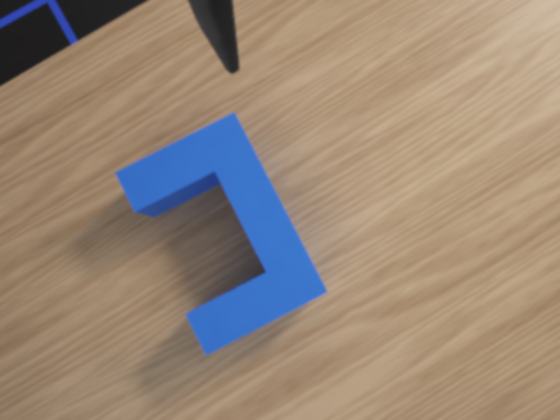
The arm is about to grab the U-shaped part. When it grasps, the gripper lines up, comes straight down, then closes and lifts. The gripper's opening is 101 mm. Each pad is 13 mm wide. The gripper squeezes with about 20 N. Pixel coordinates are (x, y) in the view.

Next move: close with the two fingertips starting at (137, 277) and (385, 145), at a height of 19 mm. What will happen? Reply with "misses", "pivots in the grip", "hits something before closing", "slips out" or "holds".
holds
